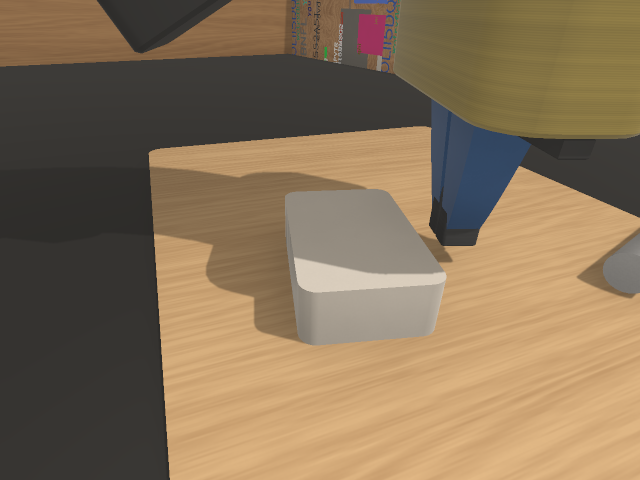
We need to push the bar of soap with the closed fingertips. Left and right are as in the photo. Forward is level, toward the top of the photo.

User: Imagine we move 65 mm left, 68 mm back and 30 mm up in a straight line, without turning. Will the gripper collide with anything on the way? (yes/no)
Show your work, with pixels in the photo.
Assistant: Path of the gripper's tip: [451, 234] to [317, 255]
Height above the table: 11 mm to 42 mm
After 22 mm, a finger hits the bar of soap at [421, 238].
Answer: yes
